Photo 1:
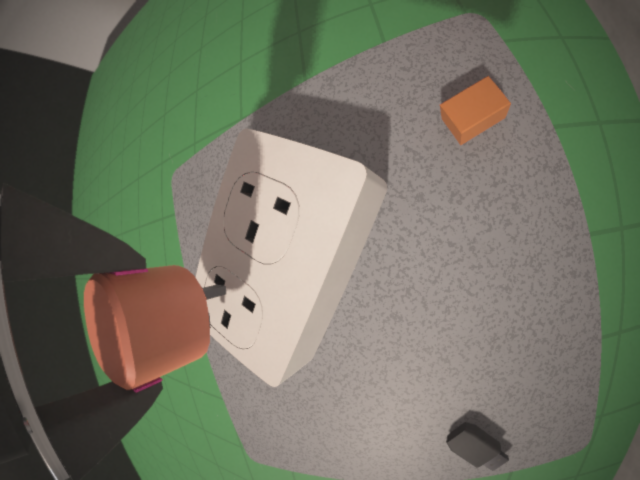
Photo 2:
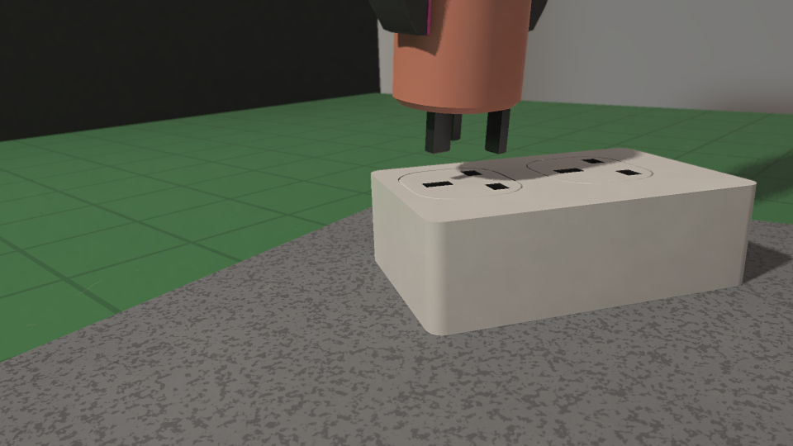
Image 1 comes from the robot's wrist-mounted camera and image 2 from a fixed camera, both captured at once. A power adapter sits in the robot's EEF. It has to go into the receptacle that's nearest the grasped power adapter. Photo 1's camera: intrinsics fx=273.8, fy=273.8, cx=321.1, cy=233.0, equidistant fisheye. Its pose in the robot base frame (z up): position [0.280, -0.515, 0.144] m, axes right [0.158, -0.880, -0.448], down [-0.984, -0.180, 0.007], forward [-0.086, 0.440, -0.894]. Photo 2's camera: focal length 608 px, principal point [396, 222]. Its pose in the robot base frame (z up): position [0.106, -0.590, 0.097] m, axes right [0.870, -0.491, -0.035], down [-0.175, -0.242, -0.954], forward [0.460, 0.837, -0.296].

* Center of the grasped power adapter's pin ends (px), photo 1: [206, 305]
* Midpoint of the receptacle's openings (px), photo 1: [228, 308]
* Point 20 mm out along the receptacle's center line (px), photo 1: [199, 316]
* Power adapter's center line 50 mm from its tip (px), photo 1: [119, 329]
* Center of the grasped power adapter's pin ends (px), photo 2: [453, 148]
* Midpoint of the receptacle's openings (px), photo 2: [458, 182]
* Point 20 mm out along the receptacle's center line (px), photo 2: [457, 123]
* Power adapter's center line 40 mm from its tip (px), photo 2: [461, 28]
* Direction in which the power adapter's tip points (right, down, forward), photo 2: [-0.03, 0.93, 0.36]
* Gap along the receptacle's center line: 10.5 mm
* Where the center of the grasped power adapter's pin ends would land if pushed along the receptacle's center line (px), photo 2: [453, 178]
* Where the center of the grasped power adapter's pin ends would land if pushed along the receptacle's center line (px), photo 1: [221, 301]
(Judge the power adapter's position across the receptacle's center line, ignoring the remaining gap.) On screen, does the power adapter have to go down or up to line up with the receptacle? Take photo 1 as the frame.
Down
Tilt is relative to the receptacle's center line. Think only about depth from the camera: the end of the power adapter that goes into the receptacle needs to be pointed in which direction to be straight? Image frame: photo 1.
Toward the camera
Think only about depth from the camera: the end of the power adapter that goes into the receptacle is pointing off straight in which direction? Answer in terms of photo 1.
Away from the camera
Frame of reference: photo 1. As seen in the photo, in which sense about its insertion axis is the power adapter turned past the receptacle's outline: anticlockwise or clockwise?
anticlockwise
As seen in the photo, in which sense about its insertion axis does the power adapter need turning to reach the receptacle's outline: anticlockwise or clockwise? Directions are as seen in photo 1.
clockwise
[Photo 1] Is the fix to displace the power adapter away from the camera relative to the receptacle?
No
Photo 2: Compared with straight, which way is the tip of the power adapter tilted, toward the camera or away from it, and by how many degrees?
Away from the camera, 4°
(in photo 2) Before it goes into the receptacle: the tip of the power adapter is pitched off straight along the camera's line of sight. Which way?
Away from the lens
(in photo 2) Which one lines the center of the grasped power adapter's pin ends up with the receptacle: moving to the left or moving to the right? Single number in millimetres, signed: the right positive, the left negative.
+1.7
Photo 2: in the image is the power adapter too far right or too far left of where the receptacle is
too far left
